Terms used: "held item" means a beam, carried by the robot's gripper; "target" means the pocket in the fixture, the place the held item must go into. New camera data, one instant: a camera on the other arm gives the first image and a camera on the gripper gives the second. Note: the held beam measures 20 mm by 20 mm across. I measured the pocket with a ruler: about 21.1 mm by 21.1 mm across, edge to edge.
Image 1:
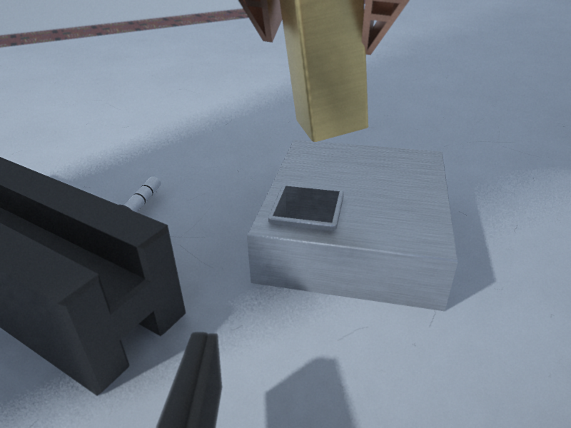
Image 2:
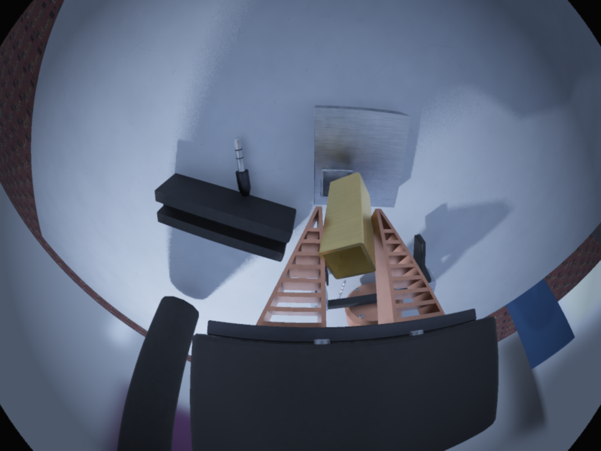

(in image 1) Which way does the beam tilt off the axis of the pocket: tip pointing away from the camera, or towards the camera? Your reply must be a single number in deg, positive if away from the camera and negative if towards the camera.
+4

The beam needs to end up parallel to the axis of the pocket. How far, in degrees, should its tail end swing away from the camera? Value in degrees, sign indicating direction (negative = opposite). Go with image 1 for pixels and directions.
+4

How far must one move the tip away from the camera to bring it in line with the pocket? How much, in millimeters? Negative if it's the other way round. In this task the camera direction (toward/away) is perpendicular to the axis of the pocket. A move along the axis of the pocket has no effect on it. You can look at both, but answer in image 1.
-8.9

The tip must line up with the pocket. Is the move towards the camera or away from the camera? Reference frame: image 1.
Towards

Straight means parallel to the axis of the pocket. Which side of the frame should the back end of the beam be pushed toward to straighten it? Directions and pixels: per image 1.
Right

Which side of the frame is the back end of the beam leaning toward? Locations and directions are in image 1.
Left

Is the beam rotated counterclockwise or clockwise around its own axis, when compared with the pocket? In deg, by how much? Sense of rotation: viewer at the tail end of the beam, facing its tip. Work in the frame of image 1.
Counterclockwise, 28°

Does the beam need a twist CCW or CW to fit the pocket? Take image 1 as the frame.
It needs a 28° twist CW.

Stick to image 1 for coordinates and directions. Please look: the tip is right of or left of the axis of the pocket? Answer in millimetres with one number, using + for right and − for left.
+7.6

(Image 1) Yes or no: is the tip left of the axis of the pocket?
No

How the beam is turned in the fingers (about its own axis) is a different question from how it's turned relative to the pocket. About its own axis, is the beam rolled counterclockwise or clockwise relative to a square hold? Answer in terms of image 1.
Counterclockwise

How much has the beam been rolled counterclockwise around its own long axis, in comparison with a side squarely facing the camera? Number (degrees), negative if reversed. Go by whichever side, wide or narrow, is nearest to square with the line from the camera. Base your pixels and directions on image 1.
+18
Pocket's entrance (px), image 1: [307, 203]
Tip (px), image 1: [331, 122]
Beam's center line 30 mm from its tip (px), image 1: [323, 33]
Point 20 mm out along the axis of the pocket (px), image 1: [308, 153]
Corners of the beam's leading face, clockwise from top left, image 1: [295, 118], [347, 105], [370, 127], [313, 142]
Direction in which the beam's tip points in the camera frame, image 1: [0.14, 0.78, 0.61]
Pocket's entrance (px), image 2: [336, 184]
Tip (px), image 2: [350, 190]
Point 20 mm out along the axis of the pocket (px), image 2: [338, 197]
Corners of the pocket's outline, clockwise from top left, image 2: [323, 171], [351, 172], [349, 197], [322, 196]
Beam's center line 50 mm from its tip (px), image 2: [348, 247]
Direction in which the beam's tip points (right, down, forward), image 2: [0.19, -0.65, 0.73]
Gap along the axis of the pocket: 27.6 mm
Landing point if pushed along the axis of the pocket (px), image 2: [345, 173]
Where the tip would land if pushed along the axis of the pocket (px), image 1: [328, 190]

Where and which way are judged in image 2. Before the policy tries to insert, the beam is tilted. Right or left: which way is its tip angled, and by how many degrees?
Right, 7 degrees

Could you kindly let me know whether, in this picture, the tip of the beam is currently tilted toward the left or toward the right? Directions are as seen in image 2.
The tip is tilted toward the right.

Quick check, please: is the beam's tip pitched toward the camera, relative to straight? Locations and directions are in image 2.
Yes

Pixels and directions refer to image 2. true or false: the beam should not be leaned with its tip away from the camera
false
